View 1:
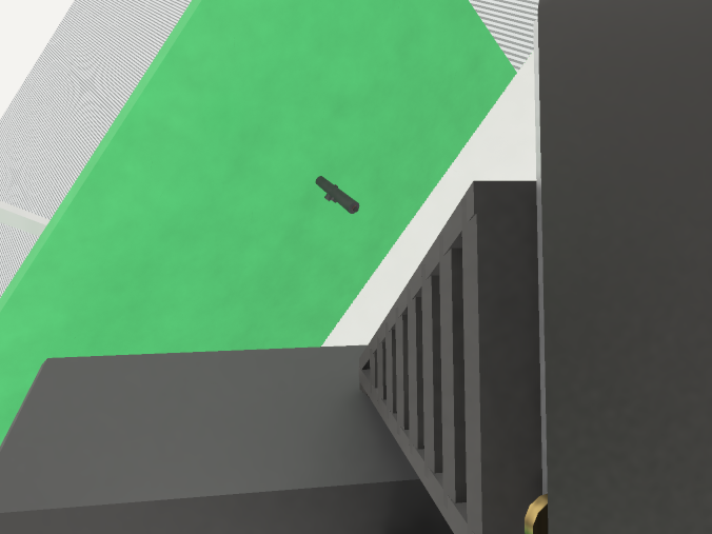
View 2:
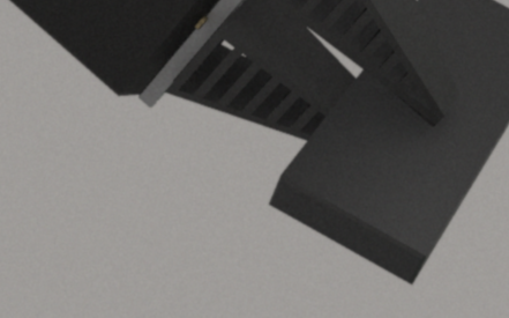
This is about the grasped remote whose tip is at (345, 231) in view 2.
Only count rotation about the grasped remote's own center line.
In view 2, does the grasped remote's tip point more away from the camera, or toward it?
Toward
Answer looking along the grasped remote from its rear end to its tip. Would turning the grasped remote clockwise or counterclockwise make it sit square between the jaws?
Counterclockwise
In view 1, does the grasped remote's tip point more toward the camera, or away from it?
Away
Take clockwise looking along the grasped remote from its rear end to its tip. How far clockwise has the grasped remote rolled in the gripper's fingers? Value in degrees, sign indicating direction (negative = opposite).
+16
